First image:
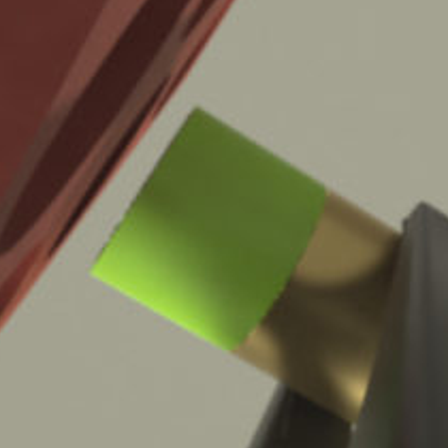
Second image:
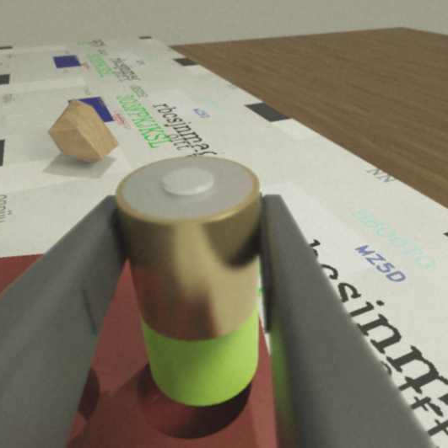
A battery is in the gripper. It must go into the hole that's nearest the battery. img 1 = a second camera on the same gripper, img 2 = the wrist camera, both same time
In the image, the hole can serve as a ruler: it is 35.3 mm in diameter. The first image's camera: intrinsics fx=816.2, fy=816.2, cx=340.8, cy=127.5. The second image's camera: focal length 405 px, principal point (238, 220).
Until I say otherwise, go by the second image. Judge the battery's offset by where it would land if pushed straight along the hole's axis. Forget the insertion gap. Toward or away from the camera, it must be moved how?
Toward the camera

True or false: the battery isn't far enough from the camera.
False

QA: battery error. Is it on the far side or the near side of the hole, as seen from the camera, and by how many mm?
Far side, 4.1 mm

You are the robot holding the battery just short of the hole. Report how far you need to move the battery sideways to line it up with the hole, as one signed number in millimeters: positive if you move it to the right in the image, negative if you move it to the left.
-3.9 mm
